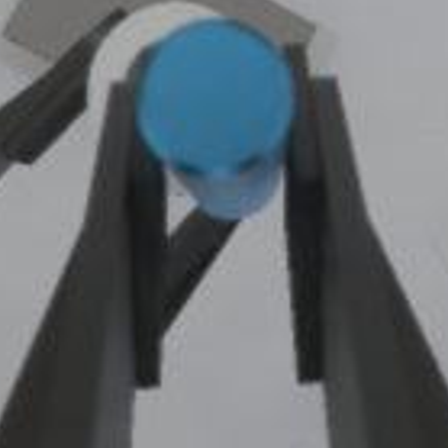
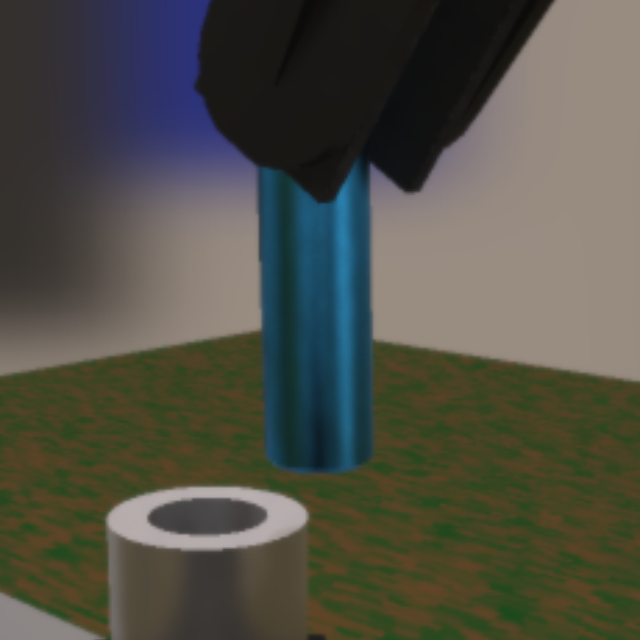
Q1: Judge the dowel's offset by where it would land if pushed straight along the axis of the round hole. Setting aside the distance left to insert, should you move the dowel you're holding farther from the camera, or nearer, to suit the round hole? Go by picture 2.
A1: Farther
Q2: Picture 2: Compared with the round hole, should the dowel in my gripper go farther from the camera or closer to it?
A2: It should go farther from the camera.
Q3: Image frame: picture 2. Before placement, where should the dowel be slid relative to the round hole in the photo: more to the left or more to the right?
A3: It should be slid more to the left.
